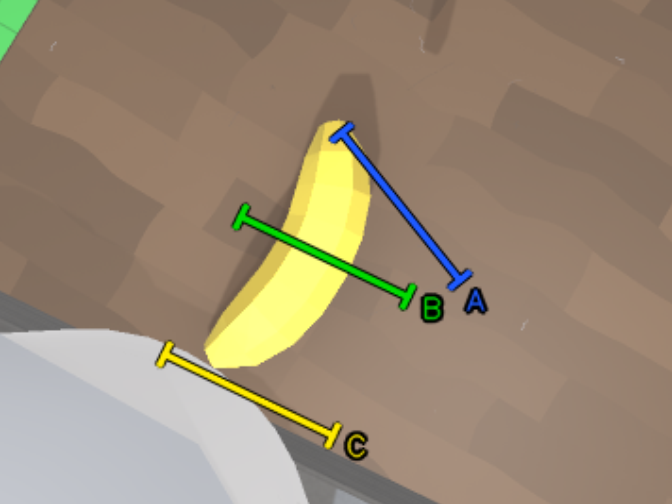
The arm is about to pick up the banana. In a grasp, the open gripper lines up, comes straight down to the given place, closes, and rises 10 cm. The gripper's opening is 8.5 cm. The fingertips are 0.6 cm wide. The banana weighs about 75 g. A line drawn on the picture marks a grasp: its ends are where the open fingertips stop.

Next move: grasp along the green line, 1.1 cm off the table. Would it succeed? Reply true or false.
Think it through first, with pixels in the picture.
Open fingertips: [241, 216] and [407, 296]
Way in: clear.
The fingers overlap it by 2.0 cm from their tips.
Width at the pads: 3.5 cm
Once gripped, the pads press on it head-on.
Weight: about 75 g
Center of mass: [302, 254], 0.5 cm horizontally from the middle of where it's gripped
The pads can hold that.
Answer: true
